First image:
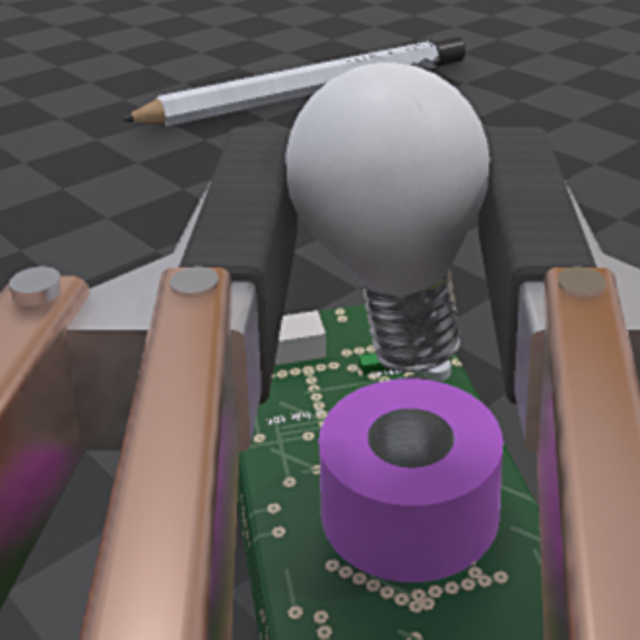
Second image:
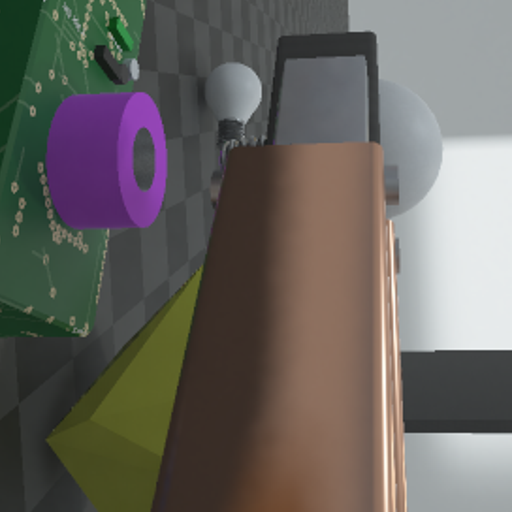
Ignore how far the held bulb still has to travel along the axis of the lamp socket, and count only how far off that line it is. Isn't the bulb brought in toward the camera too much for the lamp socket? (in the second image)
Yes

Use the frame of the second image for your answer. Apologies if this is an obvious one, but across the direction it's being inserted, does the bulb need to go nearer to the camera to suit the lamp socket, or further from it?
further

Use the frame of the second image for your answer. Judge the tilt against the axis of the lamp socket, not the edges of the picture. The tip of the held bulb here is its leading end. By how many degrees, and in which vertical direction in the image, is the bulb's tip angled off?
7° down

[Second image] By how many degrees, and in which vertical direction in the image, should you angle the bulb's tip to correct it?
7° up

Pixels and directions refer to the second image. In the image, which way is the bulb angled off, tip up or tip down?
Tip down

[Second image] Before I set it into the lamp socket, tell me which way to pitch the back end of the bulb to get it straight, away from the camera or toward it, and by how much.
Away from the camera by 6°

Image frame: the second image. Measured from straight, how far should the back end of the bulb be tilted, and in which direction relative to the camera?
6°, away from the camera

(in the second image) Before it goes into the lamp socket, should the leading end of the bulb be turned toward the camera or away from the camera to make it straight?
toward

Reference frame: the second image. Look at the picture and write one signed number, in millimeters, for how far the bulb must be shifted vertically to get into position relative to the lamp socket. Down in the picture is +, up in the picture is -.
-3 mm

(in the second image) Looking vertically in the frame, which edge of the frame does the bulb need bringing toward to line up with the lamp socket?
The top edge
